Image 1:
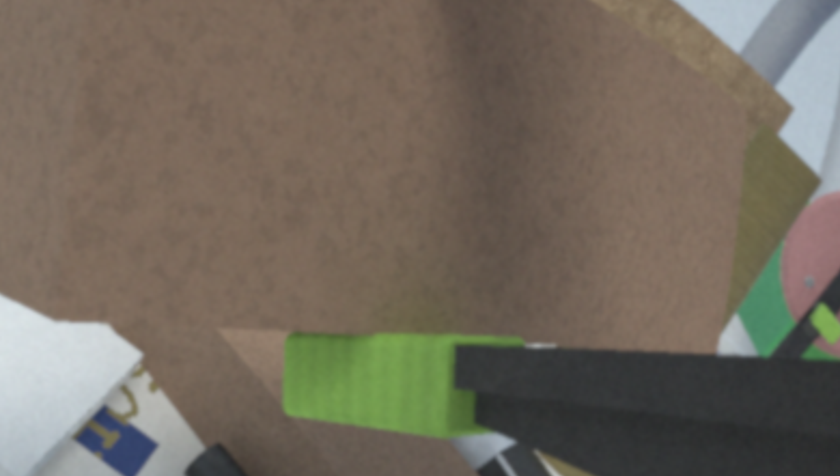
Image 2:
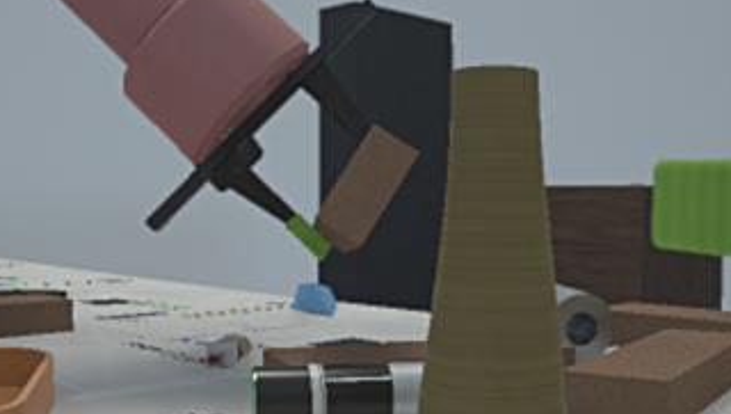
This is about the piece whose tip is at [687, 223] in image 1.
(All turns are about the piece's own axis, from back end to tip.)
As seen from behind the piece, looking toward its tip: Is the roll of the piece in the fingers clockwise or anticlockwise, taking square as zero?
clockwise

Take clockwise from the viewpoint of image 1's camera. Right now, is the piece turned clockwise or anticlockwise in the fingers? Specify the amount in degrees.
12° clockwise

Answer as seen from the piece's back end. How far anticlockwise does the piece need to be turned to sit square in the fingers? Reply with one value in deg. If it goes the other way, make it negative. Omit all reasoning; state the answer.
12
